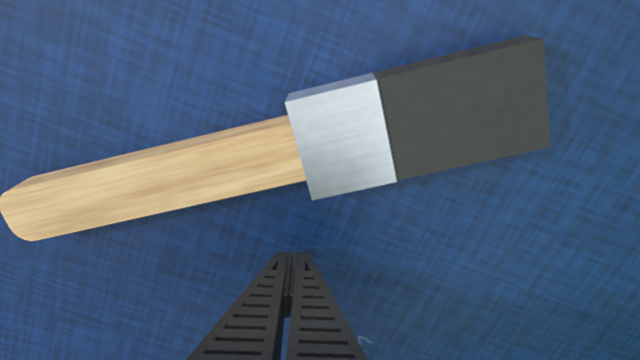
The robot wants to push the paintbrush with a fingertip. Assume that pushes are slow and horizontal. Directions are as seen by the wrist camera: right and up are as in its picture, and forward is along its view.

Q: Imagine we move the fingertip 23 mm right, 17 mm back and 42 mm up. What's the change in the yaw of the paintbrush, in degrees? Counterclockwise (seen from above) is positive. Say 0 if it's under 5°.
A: 12

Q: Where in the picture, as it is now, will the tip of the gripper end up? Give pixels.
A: (367, 134)

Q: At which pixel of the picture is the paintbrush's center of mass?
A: (290, 148)
